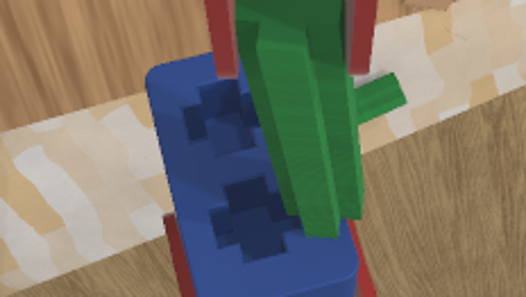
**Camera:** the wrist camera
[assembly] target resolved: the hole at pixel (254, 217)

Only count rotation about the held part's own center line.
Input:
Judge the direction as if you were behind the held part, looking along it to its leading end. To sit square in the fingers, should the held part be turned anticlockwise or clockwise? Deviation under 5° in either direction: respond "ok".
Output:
anticlockwise
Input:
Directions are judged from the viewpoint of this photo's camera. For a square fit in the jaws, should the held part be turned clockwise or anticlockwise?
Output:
anticlockwise
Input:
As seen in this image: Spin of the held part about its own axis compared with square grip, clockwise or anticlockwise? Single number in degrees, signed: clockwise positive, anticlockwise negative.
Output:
8
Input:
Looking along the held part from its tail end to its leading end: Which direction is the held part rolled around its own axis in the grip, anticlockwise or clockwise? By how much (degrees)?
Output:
8° clockwise
